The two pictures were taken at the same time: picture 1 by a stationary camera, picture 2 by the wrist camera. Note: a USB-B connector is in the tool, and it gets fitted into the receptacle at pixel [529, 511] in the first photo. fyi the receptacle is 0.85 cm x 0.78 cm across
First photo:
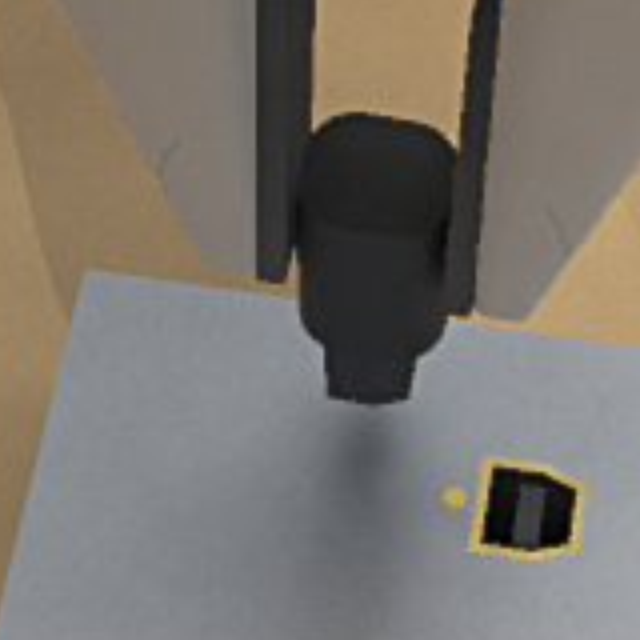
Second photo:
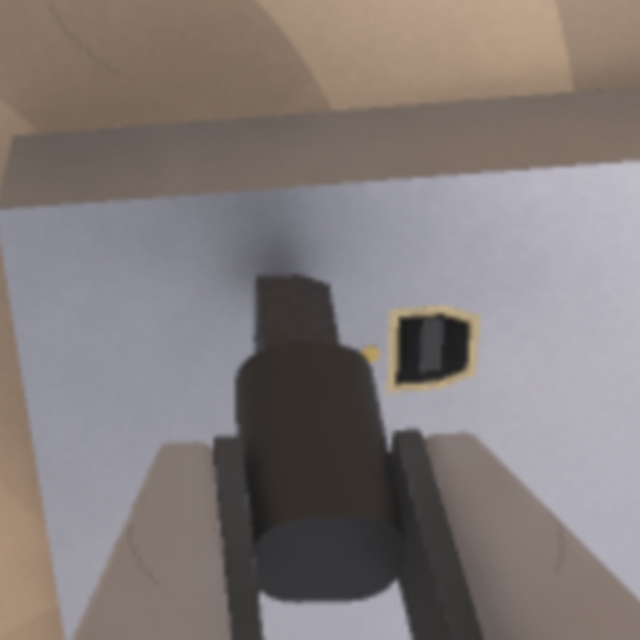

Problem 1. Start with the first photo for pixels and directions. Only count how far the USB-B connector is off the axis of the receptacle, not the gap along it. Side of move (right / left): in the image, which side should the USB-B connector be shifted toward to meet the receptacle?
Right
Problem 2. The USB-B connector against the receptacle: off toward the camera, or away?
away
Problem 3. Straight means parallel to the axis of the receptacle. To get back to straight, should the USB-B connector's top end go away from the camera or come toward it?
Away
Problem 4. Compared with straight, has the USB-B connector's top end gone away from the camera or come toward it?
Toward
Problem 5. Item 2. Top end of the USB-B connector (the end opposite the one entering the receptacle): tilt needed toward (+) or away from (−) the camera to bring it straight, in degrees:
-10°
